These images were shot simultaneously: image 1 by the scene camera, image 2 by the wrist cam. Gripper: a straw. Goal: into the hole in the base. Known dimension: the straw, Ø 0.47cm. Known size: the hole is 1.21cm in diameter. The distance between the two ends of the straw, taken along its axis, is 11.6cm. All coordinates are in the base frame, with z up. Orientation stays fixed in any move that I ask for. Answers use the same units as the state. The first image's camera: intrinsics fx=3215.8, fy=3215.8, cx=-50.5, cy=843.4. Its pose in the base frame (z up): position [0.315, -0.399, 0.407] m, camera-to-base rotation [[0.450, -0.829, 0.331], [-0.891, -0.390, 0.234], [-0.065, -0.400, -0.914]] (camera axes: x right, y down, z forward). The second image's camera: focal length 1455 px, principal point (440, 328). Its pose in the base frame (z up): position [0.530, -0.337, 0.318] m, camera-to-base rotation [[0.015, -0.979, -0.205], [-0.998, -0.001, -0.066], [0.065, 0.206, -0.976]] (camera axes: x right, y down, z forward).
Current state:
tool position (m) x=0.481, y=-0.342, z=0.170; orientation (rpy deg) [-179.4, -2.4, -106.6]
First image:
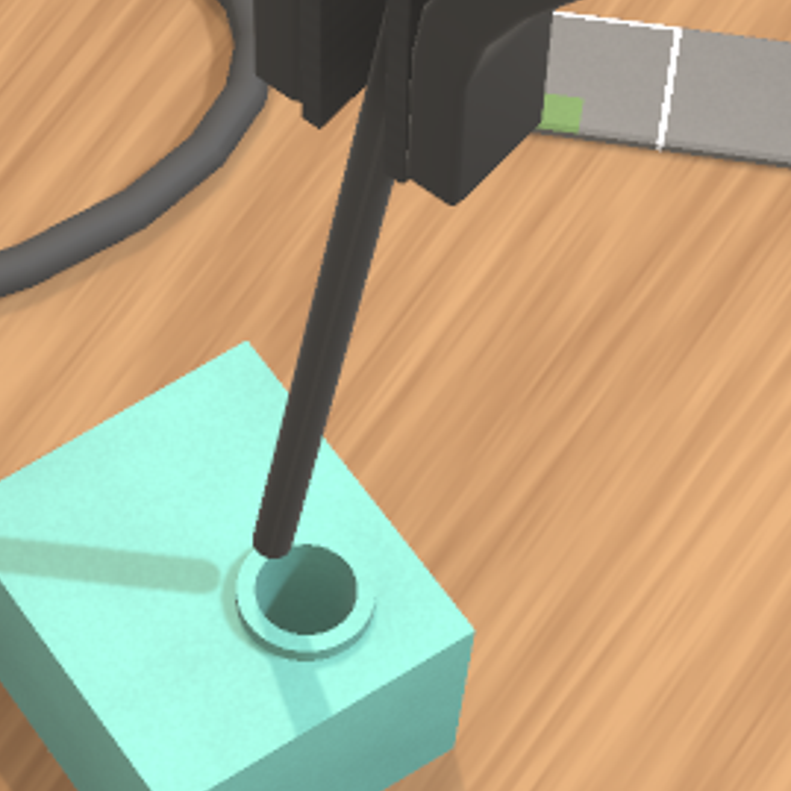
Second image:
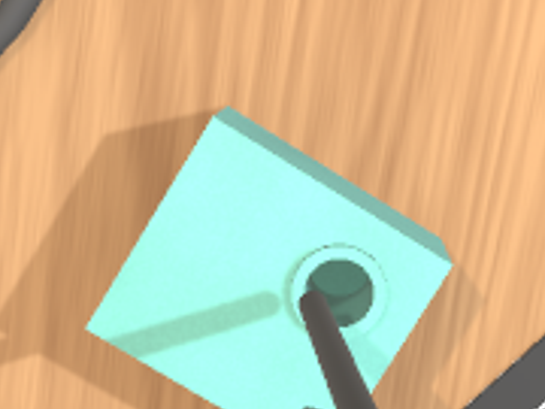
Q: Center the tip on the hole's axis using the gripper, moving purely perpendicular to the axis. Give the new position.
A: x=0.481, y=-0.346, z=0.170
